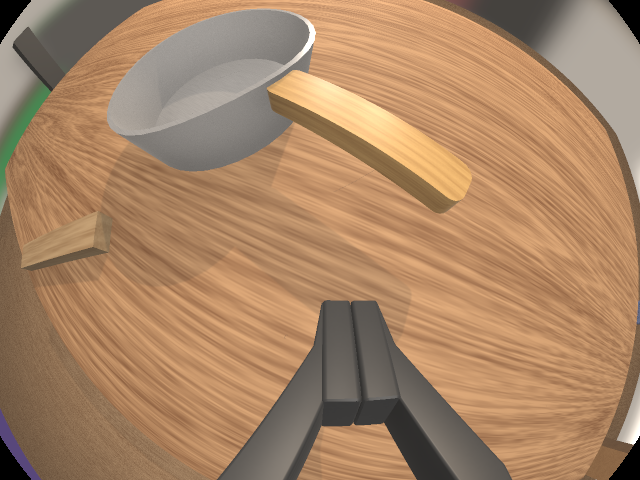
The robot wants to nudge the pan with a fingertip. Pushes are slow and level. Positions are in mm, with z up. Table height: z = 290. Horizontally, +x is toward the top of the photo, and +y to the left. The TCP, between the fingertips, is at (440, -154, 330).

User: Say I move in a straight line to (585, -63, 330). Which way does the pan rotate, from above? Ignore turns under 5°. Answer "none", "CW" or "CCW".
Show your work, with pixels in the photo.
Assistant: The push goes from (348, 319) to (201, 74).
In the photo, it goes mostly up.
The center of mass is at (219, 87). Projected to the push's height, it's at (211, 67).
The push's line passes left of the center of mass.
Pushing up, left of the center of mass, turns it clockwise.
Answer: CW

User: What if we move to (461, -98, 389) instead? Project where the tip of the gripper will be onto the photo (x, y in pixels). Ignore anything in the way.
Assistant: (79, 196)

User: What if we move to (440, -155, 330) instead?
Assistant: (351, 319)
